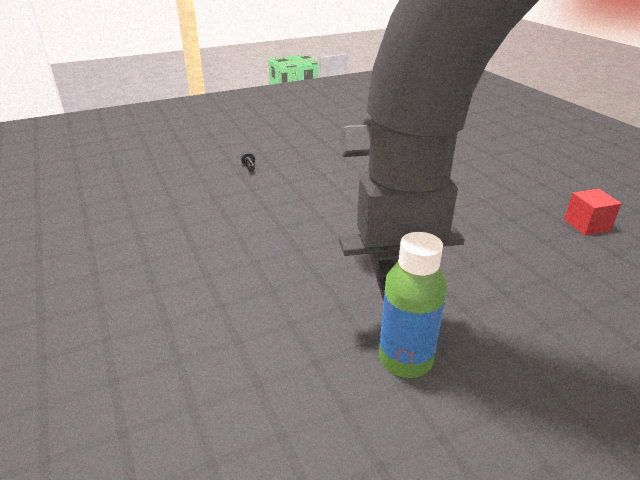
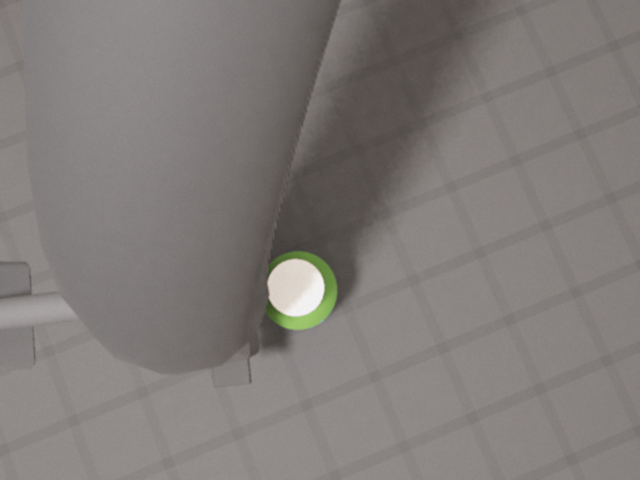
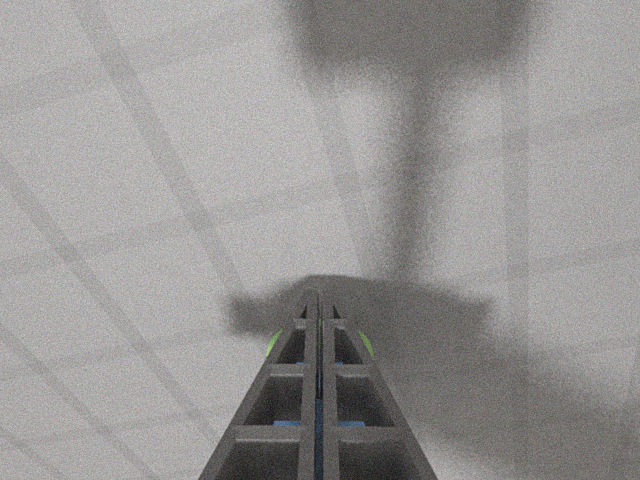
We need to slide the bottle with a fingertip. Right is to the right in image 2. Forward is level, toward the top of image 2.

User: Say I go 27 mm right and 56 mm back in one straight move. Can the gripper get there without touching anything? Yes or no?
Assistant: No
